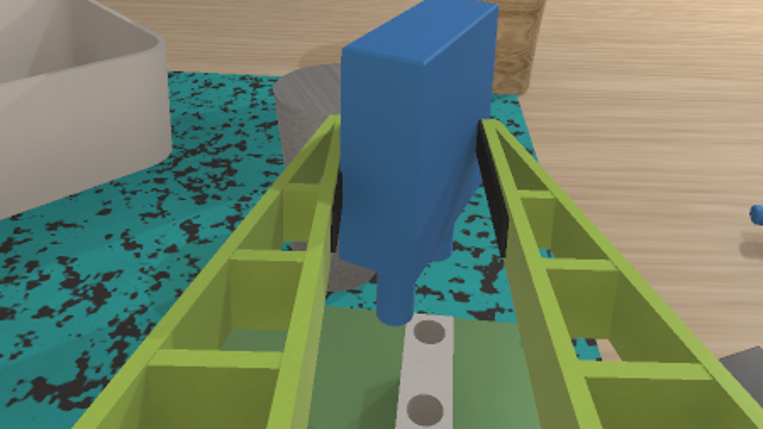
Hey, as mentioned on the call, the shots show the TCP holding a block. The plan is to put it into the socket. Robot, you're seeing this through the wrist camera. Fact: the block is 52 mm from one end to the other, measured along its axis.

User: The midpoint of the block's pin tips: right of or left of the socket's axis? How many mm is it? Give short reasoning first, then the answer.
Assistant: Bottom at (416, 281), socket at (427, 368)
Gap along the axis ≈ 21.4 mm
Pushed straight in, it lands at (412, 372)
Its miss has a component of 15.0 px left
Scale that way ≈ 4.99 px/mm
Offset = 15.0 / 4.99 = 3.0 mm
=> Left, 3.0 mm
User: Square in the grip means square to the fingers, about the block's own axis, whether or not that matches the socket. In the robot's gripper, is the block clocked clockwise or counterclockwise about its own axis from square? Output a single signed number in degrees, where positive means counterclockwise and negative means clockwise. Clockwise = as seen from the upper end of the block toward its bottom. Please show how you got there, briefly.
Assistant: Across its bottom, its midline runs from (401, 276) to (432, 287)
Square in the fingers, that would run from (399, 281) to (433, 282)
So it's rolled about 25° clockwise
=> -25
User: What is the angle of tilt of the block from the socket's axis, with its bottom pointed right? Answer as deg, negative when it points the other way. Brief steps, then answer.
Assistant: Bottom at (416, 281)
50 mm back along its center line: (429, 33)
If it were straight, that would be at (429, 33)
The difference has a component of 0.0 px right
At about 5.87 px/mm, that's 0.0 / 5.87 = 0.0 mm
Its upper end leans asin(0.0 / 50) = 0° that way
=> 0
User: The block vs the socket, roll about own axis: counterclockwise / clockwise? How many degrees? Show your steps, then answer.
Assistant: Across its bottom, its midline runs from (401, 276) to (432, 287)
Matched to the socket, that would run from (399, 280) to (433, 283)
So it's rolled about 20° clockwise
=> Clockwise, 20°
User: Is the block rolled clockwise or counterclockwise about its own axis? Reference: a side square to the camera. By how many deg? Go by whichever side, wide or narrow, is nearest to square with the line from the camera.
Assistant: Clockwise, 22°
